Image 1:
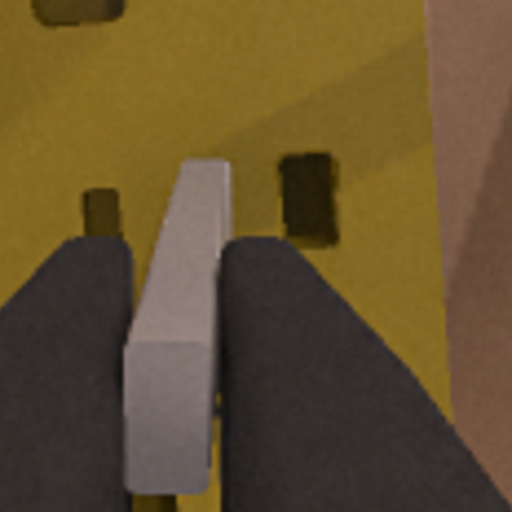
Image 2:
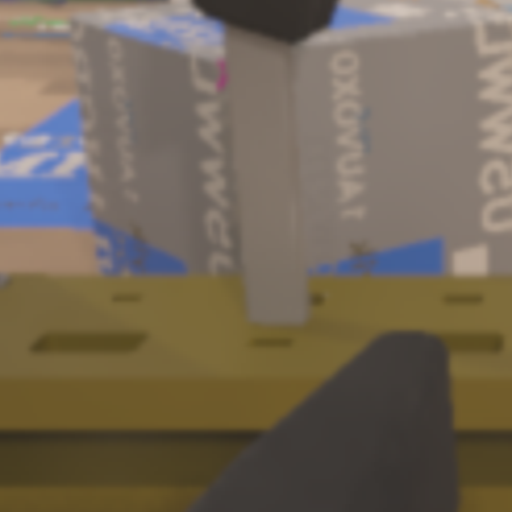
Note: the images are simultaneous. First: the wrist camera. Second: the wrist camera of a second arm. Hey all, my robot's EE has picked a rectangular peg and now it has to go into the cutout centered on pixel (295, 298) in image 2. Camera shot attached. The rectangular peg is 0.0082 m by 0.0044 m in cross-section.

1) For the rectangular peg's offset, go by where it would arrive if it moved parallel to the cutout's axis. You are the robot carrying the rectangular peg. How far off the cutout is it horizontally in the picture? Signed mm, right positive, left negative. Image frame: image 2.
-2.5 mm
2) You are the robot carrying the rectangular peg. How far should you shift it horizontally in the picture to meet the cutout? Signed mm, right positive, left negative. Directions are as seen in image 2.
+2.5 mm
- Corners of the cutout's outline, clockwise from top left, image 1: x=278, y=157, x=332, y=152, x=340, y=248, x=286, y=253
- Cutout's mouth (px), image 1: x=309, y=203
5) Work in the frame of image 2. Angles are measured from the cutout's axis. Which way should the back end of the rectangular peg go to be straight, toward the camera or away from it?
Away from the camera, by 2°.
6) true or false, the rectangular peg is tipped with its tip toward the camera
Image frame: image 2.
false
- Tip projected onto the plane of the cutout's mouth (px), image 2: x=279, y=319
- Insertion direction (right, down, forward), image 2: [-0.01, 0.93, 0.35]
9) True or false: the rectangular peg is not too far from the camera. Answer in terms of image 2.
True
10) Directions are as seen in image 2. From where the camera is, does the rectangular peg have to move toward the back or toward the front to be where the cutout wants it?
back
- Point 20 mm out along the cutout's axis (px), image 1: x=326, y=247
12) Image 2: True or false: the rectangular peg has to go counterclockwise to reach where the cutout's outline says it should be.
True.
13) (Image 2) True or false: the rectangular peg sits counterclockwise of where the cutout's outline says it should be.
False.
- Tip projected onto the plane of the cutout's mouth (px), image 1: x=205, y=205
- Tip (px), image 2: x=279, y=317
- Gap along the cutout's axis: 0.3 mm
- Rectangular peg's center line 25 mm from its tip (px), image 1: x=194, y=267
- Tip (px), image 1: x=205, y=206
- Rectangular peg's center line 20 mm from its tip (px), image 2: x=268, y=184
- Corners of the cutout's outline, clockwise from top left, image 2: x=269, y=293, x=327, y=293, x=322, y=304, x=263, y=303
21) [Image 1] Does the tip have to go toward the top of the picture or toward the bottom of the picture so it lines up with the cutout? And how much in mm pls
0.3 mm up
